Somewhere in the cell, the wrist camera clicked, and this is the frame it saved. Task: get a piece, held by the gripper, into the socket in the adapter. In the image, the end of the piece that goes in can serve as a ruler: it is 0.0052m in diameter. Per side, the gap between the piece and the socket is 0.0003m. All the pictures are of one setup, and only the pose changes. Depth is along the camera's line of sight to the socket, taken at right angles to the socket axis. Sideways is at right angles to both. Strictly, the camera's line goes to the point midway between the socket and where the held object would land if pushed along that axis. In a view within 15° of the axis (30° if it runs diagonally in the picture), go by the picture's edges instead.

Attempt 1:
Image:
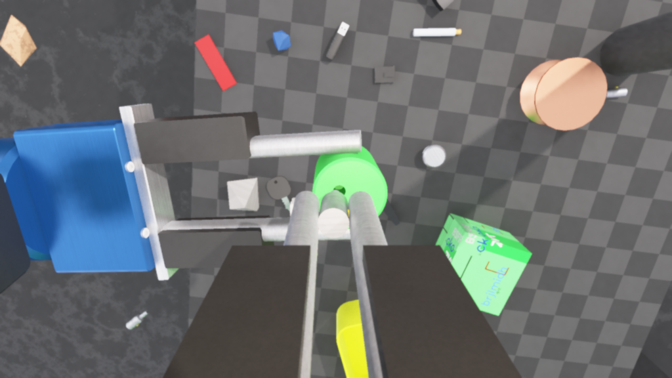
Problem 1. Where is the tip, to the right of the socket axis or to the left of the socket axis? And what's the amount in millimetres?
Left, 2 mm
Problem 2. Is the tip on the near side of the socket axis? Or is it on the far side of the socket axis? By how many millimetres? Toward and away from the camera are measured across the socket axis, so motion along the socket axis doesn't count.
Far side, 1 mm
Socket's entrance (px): (339, 191)
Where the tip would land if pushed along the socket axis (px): (334, 193)

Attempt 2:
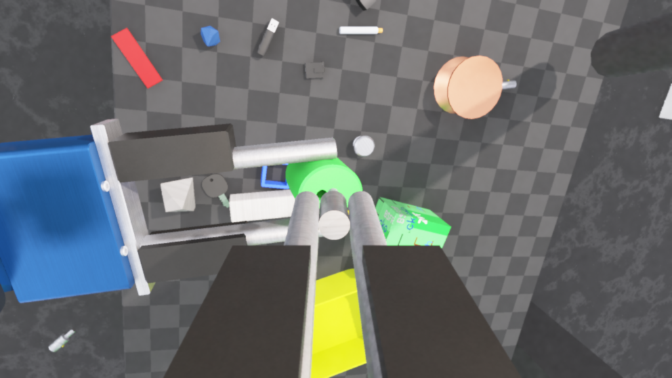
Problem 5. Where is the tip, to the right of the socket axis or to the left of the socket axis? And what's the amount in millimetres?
0 mm
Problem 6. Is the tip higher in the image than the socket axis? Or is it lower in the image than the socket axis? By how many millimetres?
Higher, 8 mm
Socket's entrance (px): (321, 195)
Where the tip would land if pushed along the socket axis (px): (321, 178)

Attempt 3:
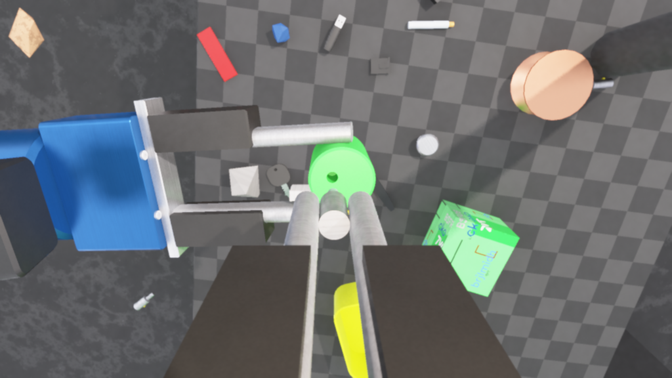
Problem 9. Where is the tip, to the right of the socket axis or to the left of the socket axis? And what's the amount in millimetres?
0 mm
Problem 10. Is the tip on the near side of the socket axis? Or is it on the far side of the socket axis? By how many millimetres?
0 mm
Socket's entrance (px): (332, 177)
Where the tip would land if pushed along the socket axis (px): (332, 177)

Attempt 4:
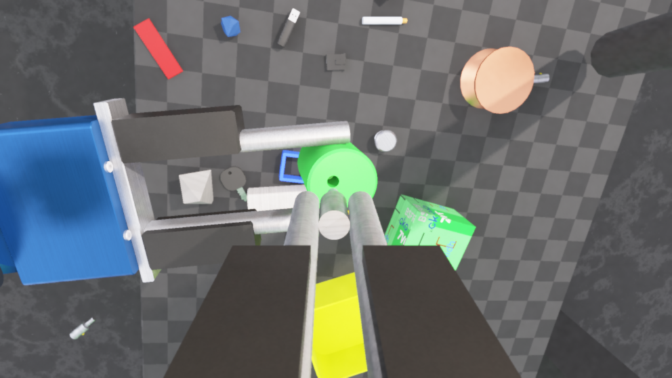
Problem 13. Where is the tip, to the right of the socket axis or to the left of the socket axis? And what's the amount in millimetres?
Left, 3 mm
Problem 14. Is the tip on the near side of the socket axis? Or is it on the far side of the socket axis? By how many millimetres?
Far side, 1 mm
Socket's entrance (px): (333, 181)
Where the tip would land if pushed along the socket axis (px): (328, 185)

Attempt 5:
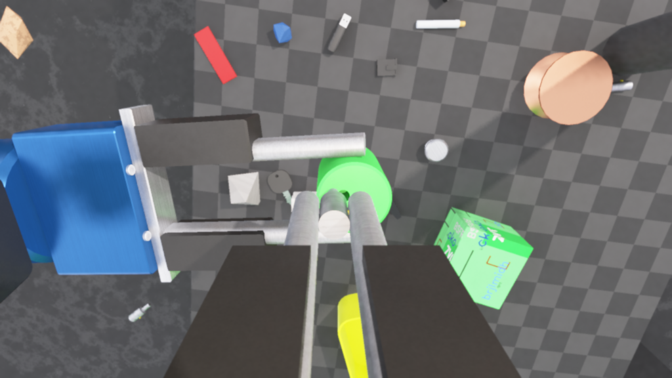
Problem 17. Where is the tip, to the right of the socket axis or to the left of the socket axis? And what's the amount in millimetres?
Left, 4 mm
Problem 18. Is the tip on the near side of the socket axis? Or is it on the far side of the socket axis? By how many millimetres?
Near side, 2 mm
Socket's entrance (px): (343, 196)
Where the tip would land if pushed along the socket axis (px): (332, 192)

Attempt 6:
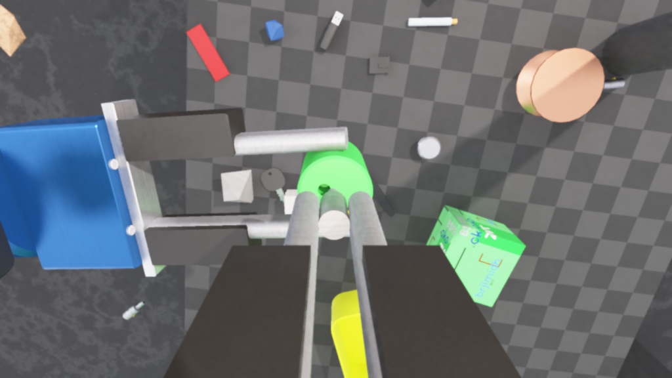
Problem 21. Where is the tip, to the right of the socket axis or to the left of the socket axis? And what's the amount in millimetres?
Right, 4 mm
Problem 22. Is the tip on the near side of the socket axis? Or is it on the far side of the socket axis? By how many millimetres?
Far side, 1 mm
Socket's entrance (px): (324, 189)
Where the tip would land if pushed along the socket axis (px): (332, 191)
